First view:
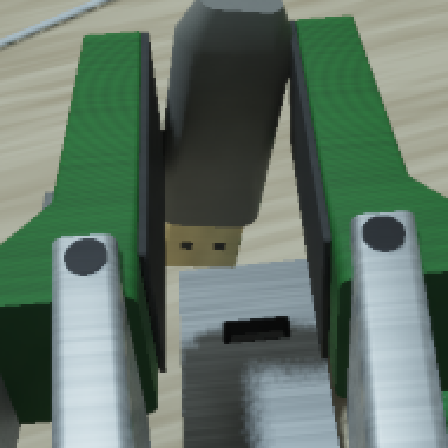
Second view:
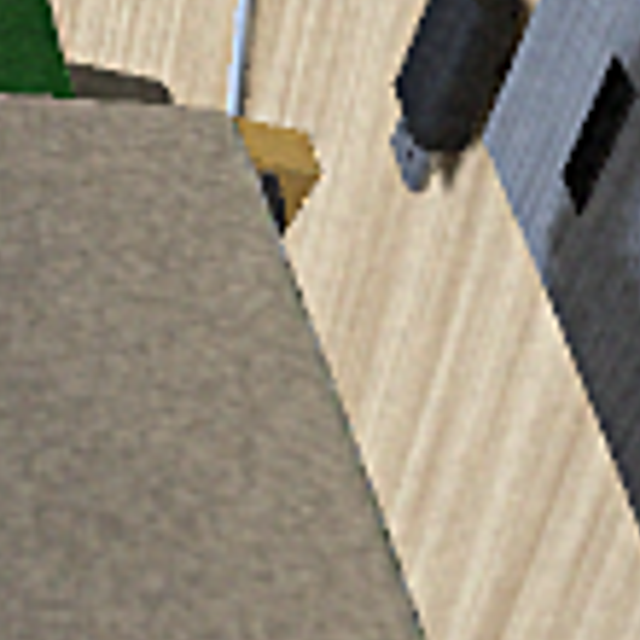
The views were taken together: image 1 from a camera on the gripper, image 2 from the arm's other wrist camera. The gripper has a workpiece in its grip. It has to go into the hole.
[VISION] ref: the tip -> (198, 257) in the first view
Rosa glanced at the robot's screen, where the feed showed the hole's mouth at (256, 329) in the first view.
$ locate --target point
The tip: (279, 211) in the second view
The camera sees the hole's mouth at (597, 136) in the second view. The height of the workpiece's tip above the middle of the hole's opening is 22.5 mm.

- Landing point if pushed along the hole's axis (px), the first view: (211, 333)
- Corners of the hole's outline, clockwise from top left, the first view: (222, 321), (288, 315), (291, 337), (223, 344)
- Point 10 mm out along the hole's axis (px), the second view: (474, 133)
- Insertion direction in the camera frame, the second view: [0.99, 0.03, 0.13]
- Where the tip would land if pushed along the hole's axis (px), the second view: (559, 215)
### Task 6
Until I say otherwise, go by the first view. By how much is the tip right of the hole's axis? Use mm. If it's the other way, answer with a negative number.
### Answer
-8
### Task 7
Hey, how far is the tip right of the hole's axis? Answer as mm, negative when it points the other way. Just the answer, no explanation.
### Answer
-8
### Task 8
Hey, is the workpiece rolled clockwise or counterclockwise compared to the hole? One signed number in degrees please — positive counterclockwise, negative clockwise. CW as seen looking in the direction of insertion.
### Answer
0
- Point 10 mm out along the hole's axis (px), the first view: (252, 297)
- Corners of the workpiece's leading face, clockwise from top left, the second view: (309, 130), (324, 174), (250, 290), (237, 245)
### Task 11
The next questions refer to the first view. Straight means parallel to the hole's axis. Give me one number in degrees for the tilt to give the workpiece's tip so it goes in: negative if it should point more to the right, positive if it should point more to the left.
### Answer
-12°
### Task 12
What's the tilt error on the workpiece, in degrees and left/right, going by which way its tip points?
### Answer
12° left
